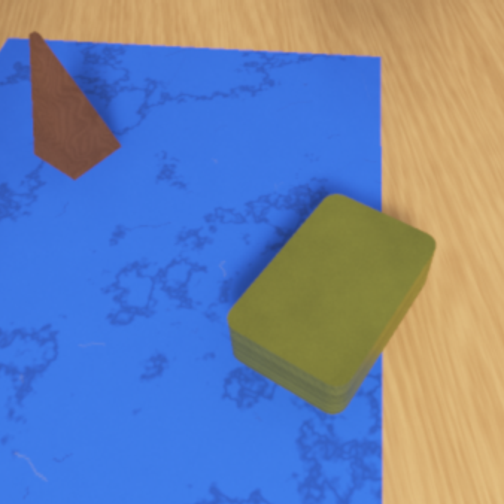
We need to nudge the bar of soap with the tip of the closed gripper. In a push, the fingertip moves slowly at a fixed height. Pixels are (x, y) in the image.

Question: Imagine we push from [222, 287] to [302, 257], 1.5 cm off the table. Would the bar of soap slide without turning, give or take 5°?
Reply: No
